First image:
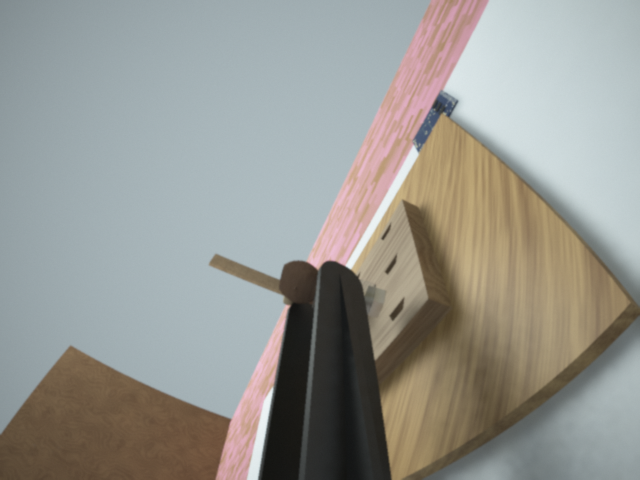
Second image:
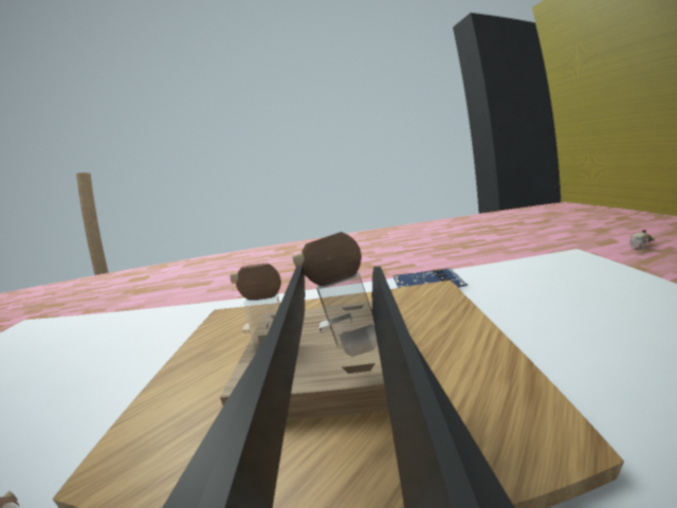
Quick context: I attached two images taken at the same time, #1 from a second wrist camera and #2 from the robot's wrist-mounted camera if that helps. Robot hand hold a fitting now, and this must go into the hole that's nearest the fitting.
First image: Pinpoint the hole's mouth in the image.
(397, 310)
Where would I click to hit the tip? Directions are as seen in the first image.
(381, 306)
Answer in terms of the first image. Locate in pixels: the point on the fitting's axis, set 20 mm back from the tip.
(338, 294)
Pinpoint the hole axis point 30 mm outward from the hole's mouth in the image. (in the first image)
(339, 289)
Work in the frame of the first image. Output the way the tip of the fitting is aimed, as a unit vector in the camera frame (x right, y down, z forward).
[0.96, 0.28, -0.07]
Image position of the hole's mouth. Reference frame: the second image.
(358, 368)
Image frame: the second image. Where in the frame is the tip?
(362, 351)
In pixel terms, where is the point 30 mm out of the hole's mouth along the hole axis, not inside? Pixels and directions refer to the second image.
(350, 301)
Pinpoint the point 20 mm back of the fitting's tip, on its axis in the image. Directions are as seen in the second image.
(346, 304)
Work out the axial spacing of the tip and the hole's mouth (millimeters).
10.3
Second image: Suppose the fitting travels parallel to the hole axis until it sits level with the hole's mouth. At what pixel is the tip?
(365, 373)
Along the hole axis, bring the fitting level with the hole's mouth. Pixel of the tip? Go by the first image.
(400, 313)
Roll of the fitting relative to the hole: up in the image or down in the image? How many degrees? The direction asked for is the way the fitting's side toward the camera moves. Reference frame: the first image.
0°
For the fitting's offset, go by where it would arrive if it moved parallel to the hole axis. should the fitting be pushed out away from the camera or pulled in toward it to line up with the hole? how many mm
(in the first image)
pushed out away from the camera, 4.8 mm
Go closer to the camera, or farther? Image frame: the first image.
Farther.
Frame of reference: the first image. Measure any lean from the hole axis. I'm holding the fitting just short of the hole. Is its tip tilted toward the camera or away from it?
Toward the camera.
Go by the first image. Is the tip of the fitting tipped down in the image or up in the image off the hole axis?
up
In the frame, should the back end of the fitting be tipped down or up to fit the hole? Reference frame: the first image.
up
